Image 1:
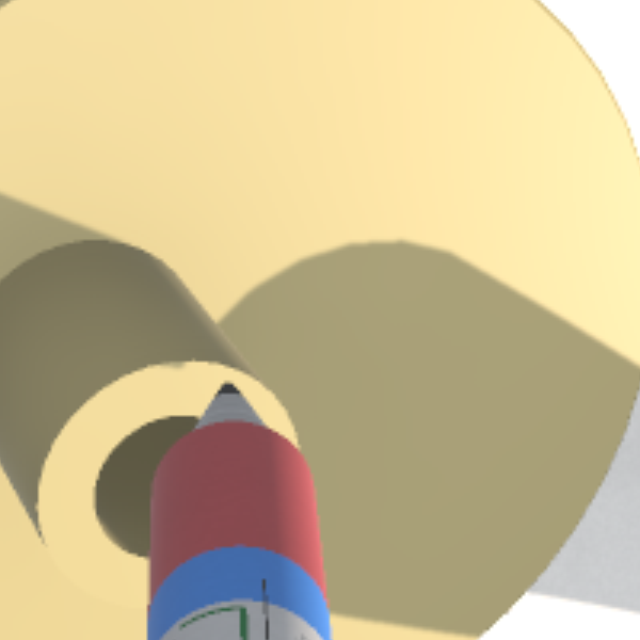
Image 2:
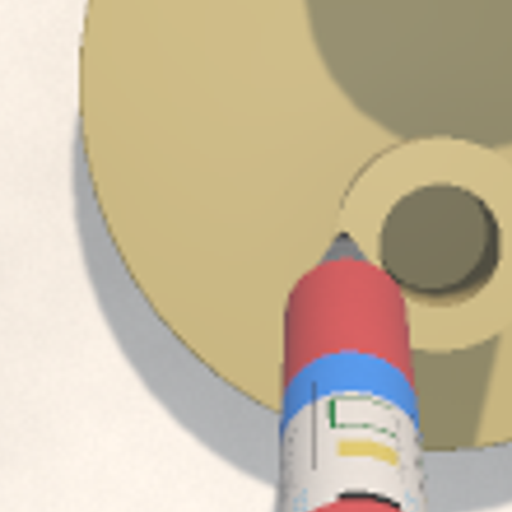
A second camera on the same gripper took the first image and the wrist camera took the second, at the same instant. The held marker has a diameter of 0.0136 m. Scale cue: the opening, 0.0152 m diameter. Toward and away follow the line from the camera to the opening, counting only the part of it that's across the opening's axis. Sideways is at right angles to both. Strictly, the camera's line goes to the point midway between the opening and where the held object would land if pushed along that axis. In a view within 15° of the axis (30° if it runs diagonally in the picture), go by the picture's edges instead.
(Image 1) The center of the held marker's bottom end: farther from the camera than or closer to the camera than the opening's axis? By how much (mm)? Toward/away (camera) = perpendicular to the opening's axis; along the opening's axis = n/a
Closer, 7.2 mm

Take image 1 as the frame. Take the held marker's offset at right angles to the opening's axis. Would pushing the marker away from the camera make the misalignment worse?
No
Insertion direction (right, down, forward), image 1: [-0.32, -0.55, 0.78]
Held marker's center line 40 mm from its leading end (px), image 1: (237,590)
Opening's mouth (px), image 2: (440,246)
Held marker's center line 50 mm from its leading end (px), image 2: (349,432)
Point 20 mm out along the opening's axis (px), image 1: (240,592)
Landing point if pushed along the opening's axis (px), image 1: (216,374)
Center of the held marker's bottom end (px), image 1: (228,389)
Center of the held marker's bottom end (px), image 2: (343,236)

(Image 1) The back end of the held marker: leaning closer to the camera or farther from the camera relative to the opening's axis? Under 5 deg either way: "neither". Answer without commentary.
Closer
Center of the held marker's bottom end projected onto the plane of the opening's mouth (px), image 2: (343,234)
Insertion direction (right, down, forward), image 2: [0.02, -0.22, 0.97]

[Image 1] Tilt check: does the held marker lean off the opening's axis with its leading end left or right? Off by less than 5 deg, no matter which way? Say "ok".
Right

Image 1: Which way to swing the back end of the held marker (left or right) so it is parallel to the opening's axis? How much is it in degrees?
Right, 13 deg
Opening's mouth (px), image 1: (170,488)
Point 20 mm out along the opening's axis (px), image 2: (448,258)

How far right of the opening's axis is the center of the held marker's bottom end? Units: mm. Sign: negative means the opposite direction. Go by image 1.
9.7

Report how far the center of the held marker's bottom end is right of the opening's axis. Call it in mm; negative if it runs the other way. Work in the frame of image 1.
9.7

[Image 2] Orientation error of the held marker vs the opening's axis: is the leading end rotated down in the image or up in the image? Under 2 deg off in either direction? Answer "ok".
Up

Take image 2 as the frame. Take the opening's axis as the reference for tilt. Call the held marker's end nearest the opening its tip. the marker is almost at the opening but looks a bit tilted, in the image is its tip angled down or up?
its tip is angled up.
